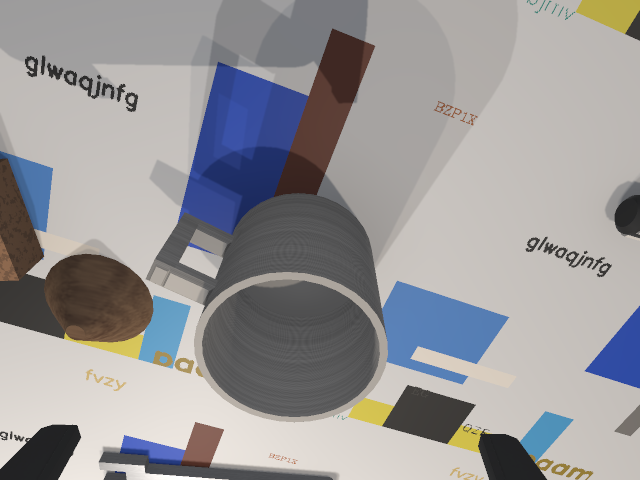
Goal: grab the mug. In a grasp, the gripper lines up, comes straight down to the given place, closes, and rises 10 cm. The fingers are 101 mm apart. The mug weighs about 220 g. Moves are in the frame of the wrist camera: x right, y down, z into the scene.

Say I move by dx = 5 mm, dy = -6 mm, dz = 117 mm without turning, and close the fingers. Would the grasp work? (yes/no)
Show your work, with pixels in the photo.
Open fingertips: (208, 324) and (409, 328)
Their height above the table: 52 mm
Way in: clear.
The fingers overlap it by 30 mm from their tips.
Width at the pads: 82 mm
Once gripped, the pads press on it about 10° from head-on.
Weight: about 220 g
Center of mass: (287, 287), 11 mm horizontally from the middle of where it's gripped
The pads can hold that.
Answer: yes
